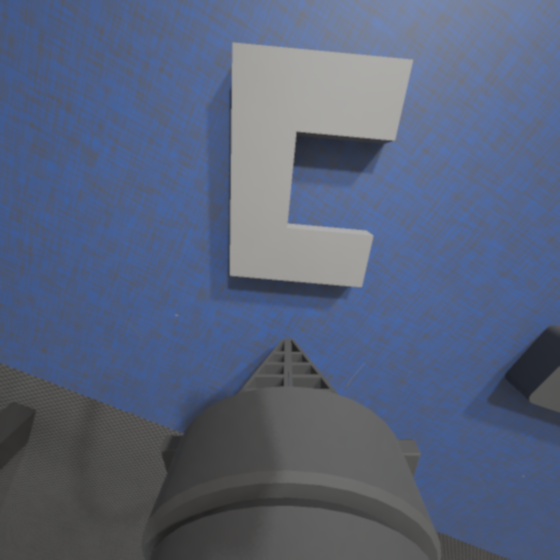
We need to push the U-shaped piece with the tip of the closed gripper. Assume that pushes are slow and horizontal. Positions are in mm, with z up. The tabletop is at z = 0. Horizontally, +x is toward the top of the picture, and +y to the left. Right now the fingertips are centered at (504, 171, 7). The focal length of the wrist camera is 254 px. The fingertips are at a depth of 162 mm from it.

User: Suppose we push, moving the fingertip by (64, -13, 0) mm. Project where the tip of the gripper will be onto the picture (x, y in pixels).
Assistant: (314, 246)

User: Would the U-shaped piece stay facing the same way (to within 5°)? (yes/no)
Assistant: no

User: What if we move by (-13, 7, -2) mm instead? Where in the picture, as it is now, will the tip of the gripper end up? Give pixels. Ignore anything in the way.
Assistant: (277, 358)
